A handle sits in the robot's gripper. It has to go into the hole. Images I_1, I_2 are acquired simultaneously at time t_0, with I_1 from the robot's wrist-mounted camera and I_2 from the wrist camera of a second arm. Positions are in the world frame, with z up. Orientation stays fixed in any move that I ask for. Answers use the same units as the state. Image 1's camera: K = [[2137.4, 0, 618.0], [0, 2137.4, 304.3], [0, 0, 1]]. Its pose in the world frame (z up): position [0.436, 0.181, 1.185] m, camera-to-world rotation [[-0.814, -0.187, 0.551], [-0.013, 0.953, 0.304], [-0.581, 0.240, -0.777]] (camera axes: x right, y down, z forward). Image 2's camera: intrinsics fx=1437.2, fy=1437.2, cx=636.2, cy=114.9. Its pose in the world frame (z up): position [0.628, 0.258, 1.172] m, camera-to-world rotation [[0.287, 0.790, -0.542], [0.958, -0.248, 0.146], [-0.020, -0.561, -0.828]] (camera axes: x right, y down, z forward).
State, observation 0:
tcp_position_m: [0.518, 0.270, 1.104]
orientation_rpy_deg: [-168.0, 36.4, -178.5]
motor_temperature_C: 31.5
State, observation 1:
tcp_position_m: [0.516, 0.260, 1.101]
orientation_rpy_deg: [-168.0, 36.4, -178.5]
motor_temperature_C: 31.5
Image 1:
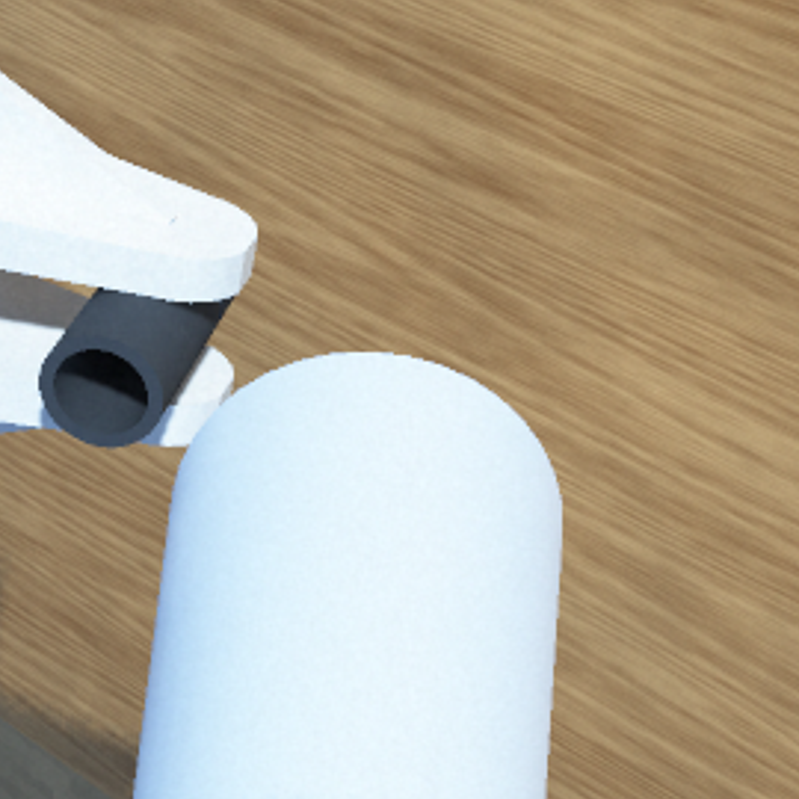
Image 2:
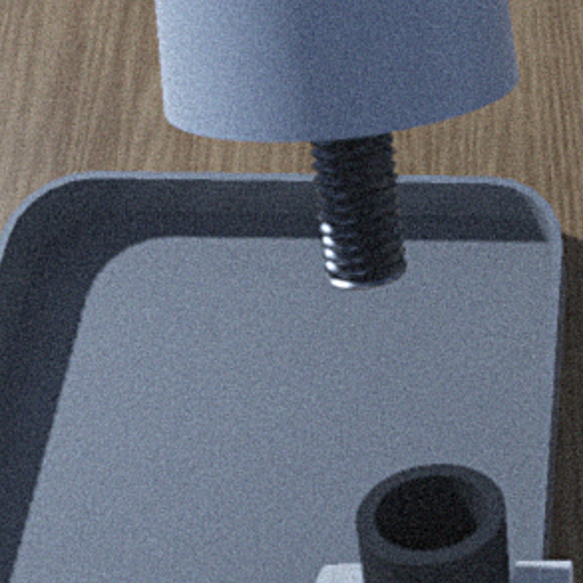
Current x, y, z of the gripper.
[0.516, 0.260, 1.101]

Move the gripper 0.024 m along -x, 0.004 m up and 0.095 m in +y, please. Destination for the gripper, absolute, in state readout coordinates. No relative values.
[0.492, 0.355, 1.105]
